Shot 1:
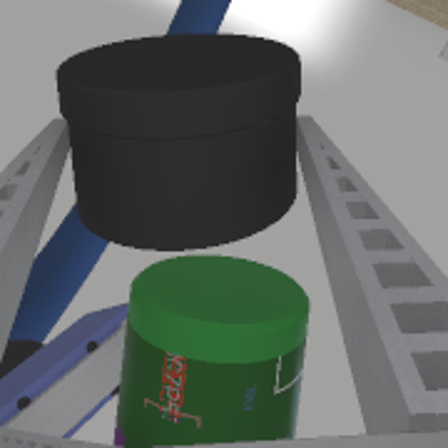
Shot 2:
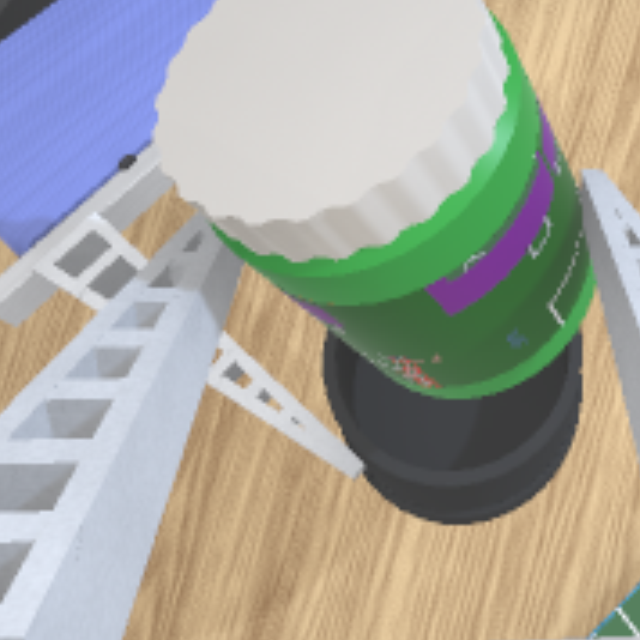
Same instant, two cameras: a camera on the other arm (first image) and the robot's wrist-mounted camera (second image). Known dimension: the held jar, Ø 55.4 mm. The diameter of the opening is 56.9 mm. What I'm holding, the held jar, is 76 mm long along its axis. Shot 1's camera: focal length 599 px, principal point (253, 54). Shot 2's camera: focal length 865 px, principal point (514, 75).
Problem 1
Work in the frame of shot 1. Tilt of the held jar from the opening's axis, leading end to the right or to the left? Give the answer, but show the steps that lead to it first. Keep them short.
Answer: Leading end at (221, 284)
30 mm back along its center line: (211, 380)
If it were straight, that would be at (225, 367)
The difference has a component of 15.7 px to the left
At about 3.18 px/mm, that's 15.7 / 3.18 = 4.9 mm
Its rear end leans asin(4.9 / 30) = 9° that way, so its leading end points to the right
Answer: Right
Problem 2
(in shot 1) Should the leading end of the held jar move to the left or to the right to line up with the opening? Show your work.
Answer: Leading end at (221, 284), opening at (188, 192)
Gap along the axis ≈ 32.9 mm
Pushed straight in, it lands at (216, 187)
Its miss has a component of 28.0 px to the right
Scale that way ≈ 3.41 px/mm
Offset = 28.0 / 3.41 = 8.2 mm
Answer: Left
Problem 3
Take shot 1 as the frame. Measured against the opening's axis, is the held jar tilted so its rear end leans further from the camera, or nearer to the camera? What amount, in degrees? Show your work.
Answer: Leading end at (221, 284)
30 mm back along its center line: (211, 380)
If it were straight, that would be at (225, 367)
The difference has a component of 14.7 px nearer to the camera
At about 2.36 px/mm, that's 14.7 / 2.36 = 6.2 mm
Its rear end leans asin(6.2 / 30) = 12° that way, so its leading end points further from the camera
Answer: 12 degrees nearer
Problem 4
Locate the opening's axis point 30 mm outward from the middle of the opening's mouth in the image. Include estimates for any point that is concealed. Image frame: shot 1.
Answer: (194, 282)
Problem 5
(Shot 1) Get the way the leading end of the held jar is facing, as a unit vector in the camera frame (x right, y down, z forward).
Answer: [0.11, -0.99, -0.01]
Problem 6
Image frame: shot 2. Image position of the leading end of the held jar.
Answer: (474, 269)
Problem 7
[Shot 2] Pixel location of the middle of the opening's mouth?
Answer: (452, 345)
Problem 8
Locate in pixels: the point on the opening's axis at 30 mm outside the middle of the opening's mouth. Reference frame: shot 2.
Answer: (443, 297)
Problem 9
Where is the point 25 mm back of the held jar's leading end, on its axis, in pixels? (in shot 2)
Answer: (434, 217)
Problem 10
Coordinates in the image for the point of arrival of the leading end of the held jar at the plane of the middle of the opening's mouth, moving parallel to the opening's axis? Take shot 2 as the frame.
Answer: (480, 324)
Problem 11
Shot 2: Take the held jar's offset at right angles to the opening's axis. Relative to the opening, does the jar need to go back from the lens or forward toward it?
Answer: Forward toward the lens, 3.9 mm.
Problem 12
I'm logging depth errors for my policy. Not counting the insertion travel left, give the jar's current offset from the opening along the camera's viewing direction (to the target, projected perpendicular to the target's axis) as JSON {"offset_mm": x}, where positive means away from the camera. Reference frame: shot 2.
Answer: {"offset_mm": 3.9}
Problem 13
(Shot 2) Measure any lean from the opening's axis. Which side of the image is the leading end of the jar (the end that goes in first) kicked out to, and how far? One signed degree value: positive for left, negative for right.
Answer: -15°
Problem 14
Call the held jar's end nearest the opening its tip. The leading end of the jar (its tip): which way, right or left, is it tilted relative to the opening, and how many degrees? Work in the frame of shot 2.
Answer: Right, 15°
